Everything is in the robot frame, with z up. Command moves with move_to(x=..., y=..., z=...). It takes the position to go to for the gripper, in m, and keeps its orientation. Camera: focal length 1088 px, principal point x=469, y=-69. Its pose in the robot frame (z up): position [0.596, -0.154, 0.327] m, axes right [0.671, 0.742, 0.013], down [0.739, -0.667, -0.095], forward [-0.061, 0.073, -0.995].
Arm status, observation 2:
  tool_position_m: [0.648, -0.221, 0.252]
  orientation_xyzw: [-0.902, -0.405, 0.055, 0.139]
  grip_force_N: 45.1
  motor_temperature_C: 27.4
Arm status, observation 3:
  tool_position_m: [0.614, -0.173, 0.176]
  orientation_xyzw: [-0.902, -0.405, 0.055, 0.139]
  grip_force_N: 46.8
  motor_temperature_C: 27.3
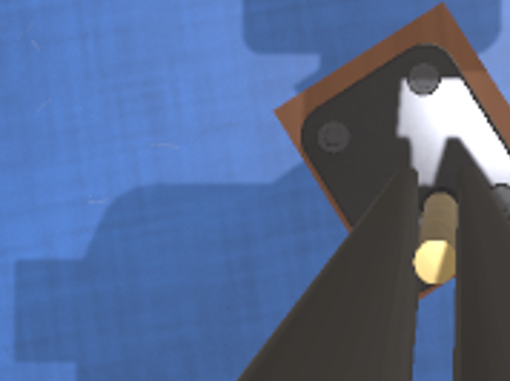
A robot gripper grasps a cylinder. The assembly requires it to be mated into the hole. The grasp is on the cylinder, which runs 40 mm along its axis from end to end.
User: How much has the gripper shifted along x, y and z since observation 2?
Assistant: [-0.034, 0.048, -0.076]
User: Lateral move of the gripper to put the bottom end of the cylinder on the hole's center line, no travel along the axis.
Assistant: move_to(x=0.614, y=-0.173, z=0.176)
